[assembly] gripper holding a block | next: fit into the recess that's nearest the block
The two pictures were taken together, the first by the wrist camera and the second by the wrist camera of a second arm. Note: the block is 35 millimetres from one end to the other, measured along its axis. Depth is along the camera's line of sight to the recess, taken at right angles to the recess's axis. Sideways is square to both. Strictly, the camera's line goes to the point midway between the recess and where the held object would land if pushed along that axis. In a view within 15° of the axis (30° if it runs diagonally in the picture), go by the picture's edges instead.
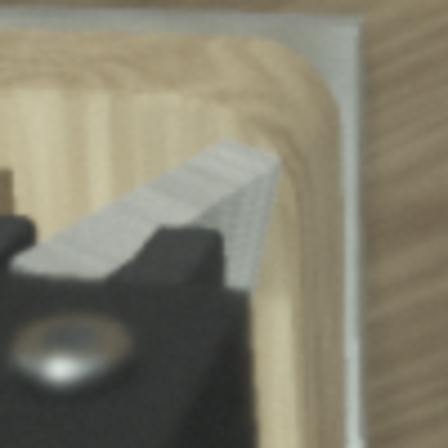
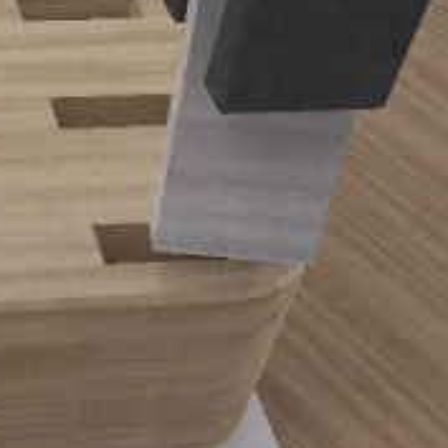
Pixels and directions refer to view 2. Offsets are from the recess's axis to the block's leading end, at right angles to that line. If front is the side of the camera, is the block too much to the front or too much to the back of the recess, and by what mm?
Too much to the front, 0.9 mm.
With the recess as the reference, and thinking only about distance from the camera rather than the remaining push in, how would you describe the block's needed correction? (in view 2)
Further from the camera
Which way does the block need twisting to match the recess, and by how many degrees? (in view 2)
Counterclockwise, 14°
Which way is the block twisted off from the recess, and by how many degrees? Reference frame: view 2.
Clockwise, 14°
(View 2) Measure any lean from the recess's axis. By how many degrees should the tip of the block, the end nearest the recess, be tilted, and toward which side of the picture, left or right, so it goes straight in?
5° to the left
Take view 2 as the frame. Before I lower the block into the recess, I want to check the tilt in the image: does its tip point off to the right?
Yes
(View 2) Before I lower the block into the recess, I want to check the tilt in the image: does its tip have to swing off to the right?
No
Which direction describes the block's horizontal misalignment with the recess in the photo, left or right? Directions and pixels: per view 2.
Right
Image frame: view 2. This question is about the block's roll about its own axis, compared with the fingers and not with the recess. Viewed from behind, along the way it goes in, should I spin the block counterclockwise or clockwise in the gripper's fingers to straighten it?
counterclockwise
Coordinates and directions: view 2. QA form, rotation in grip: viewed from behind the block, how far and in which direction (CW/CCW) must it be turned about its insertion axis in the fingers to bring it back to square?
14° CCW
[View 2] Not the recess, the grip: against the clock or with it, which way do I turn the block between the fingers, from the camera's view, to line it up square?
against
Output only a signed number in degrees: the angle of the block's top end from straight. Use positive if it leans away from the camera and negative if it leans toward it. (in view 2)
12
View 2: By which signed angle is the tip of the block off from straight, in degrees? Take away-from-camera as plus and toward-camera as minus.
-12°
